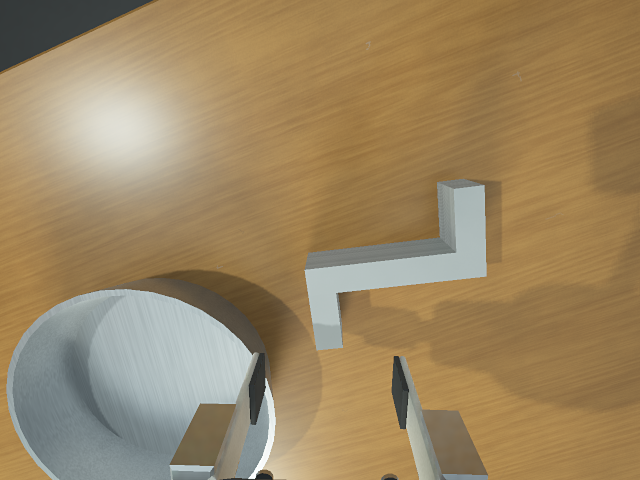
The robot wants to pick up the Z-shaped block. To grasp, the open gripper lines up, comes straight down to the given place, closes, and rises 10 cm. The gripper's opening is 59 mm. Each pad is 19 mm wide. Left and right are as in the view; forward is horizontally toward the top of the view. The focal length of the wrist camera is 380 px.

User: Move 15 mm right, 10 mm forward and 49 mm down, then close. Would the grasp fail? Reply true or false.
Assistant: false

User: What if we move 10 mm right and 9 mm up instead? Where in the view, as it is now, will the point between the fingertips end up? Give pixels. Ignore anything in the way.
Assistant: (351, 384)

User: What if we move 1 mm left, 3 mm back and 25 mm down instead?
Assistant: (326, 348)

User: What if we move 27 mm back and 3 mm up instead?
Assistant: (328, 425)

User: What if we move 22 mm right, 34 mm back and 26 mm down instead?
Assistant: (367, 399)

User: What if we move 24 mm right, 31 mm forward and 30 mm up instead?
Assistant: (394, 347)

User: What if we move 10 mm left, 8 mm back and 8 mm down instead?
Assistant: (308, 376)

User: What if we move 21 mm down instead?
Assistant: (328, 348)
